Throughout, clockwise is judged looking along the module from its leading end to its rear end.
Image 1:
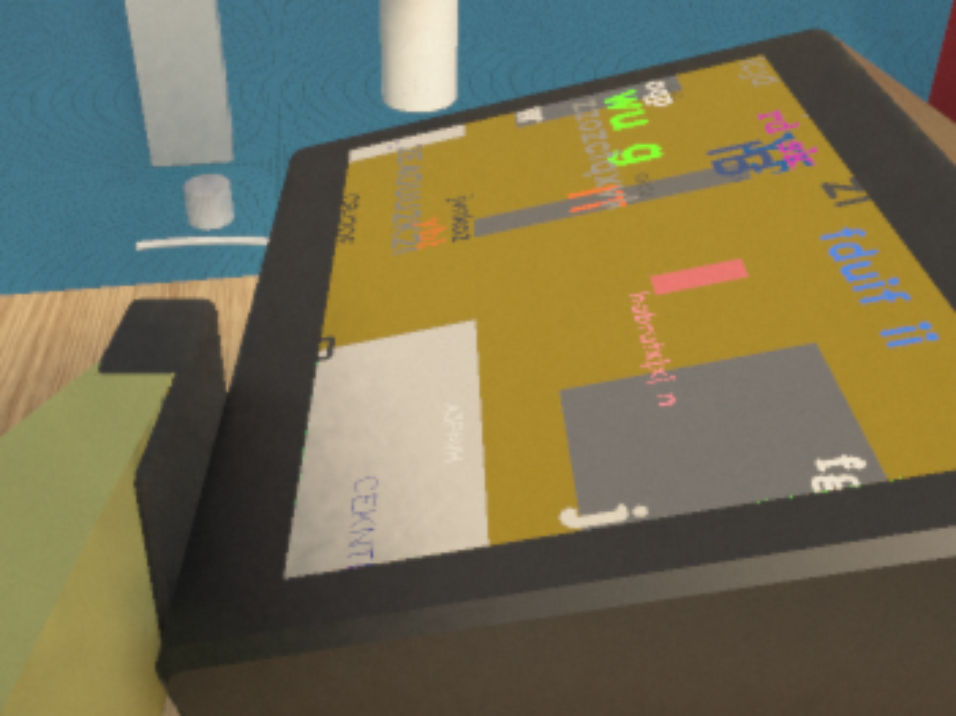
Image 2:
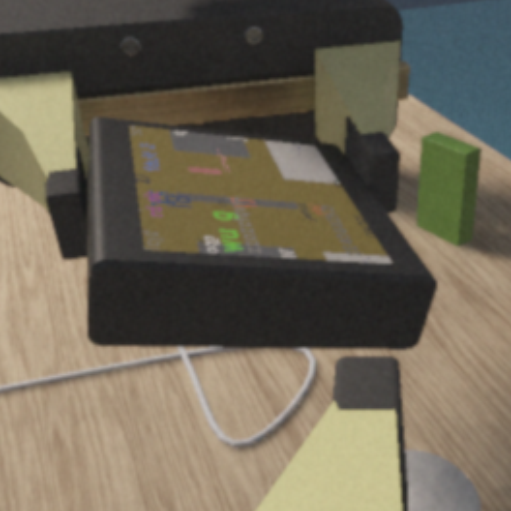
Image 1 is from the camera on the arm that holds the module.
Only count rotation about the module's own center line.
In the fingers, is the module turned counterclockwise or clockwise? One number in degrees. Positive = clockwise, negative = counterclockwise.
14

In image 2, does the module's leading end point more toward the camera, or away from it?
toward

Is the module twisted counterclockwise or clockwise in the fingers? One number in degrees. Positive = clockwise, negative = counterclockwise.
14
